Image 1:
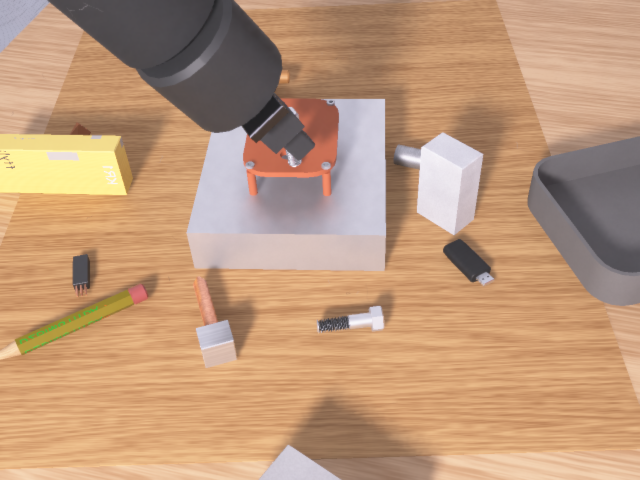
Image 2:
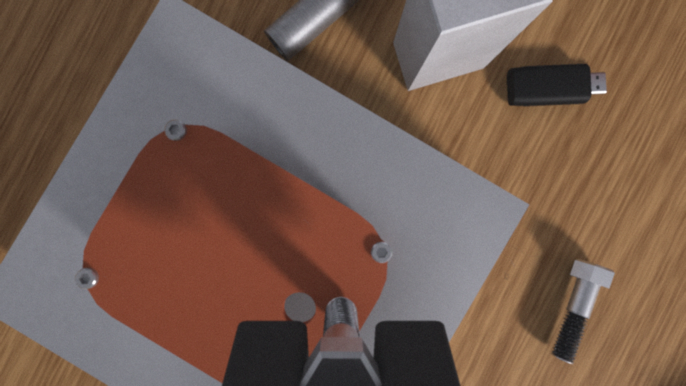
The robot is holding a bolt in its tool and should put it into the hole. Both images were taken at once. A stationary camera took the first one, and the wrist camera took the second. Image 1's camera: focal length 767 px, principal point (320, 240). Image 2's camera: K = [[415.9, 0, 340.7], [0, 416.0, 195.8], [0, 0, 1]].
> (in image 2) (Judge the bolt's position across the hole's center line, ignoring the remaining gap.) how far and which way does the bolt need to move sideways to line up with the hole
10.8 mm left
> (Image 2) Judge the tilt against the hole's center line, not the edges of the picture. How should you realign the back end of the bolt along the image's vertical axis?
Tilt it up
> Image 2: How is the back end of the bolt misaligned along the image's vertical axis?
Tilted down
